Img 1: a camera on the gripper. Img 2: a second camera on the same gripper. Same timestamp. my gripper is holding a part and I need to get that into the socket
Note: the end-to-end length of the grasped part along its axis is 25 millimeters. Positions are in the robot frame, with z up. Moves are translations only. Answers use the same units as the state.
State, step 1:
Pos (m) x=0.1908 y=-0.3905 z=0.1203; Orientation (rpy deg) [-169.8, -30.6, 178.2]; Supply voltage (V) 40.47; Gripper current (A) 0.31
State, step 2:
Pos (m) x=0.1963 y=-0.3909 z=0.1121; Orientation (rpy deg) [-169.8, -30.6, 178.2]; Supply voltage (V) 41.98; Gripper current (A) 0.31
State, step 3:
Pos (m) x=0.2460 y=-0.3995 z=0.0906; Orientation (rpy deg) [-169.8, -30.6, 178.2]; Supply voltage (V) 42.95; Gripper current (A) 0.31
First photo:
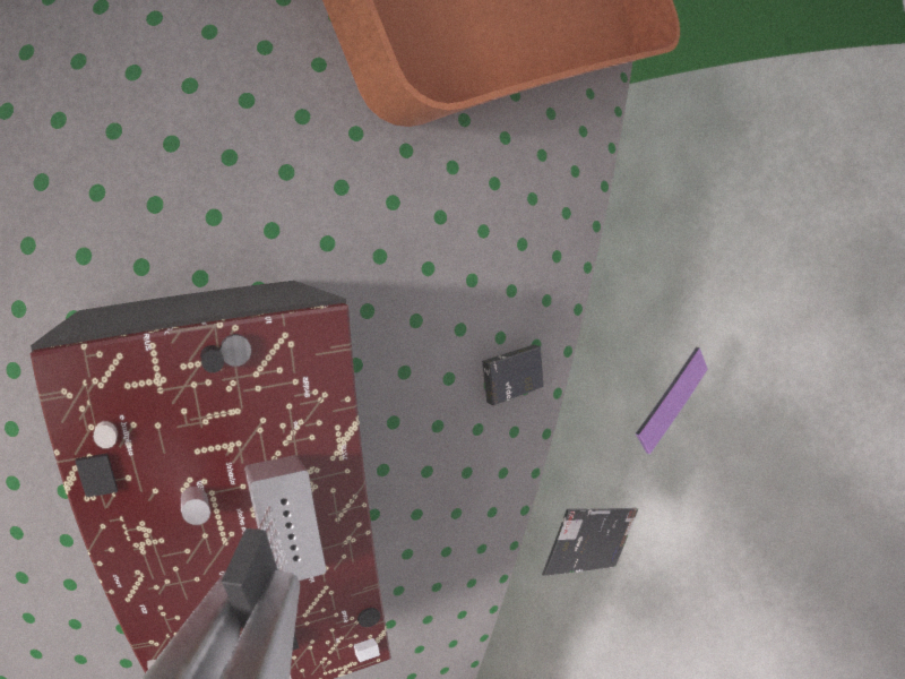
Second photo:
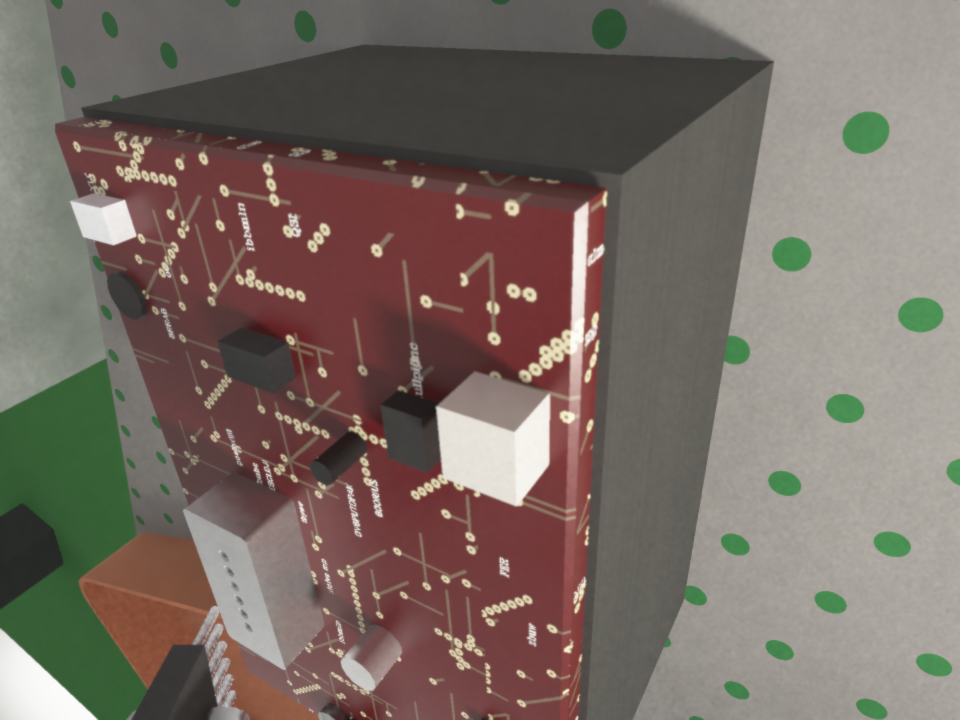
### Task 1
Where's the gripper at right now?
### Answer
x=0.2460 y=-0.3995 z=0.0906

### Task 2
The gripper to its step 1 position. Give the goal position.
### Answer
x=0.1908 y=-0.3905 z=0.1203

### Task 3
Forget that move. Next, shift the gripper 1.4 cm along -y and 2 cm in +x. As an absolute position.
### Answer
x=0.2660 y=-0.4135 z=0.0906

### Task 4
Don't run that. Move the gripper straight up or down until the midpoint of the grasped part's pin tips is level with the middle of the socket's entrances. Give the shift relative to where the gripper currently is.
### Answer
x=0.0000 y=0.0000 z=-0.0073
